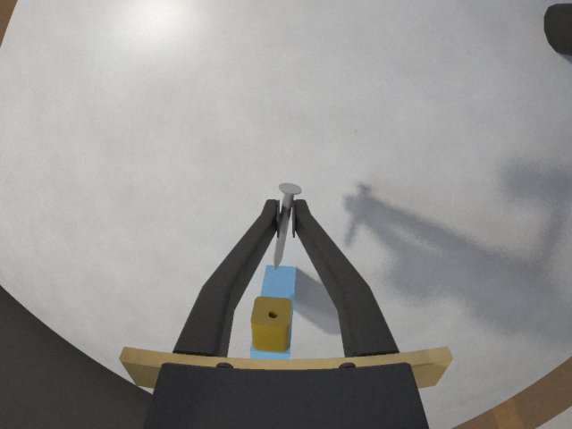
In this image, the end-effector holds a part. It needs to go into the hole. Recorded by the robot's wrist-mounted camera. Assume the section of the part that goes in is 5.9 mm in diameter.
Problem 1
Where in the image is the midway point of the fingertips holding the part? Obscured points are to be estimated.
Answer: [286, 209]
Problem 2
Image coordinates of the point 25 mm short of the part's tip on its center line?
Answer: [281, 238]
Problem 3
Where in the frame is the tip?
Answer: [275, 269]
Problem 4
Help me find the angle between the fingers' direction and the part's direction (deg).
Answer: 89
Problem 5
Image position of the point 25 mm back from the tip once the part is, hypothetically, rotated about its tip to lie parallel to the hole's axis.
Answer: [275, 237]
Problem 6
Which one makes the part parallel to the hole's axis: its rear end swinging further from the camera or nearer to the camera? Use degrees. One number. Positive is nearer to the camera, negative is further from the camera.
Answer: -1
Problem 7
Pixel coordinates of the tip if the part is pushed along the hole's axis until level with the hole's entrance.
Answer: [275, 304]
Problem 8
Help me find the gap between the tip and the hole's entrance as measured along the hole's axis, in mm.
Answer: 33
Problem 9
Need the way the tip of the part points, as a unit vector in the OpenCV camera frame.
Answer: [-0.16, 0.86, 0.49]
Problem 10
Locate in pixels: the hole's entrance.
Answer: [273, 314]
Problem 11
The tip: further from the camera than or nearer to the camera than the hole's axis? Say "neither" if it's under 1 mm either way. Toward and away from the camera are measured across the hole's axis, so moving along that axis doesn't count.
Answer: Further
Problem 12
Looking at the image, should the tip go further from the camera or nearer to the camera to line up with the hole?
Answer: Nearer
